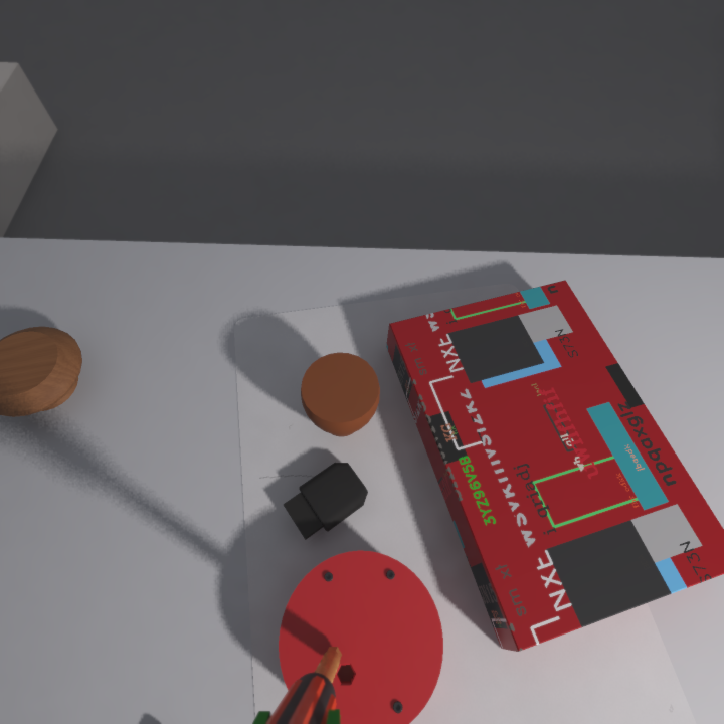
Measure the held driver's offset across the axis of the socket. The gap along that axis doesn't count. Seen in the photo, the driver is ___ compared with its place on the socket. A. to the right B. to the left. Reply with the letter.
B
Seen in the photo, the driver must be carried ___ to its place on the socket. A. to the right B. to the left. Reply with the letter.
A
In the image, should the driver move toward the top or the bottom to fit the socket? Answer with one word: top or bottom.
bottom
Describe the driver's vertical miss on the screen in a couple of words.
Too far up
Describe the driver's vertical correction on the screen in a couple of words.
Move it down
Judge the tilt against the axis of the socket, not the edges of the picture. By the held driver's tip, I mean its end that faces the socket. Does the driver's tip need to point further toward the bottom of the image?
Yes
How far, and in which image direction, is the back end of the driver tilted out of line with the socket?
4° to the left
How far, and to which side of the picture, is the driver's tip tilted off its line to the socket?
4° to the right
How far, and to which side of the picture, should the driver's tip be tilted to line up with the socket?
4° to the left
